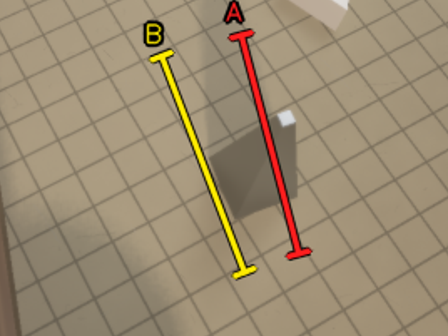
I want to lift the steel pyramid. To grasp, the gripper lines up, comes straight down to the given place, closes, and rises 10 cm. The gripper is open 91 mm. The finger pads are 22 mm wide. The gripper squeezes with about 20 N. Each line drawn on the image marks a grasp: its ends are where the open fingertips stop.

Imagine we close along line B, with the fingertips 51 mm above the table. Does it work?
No
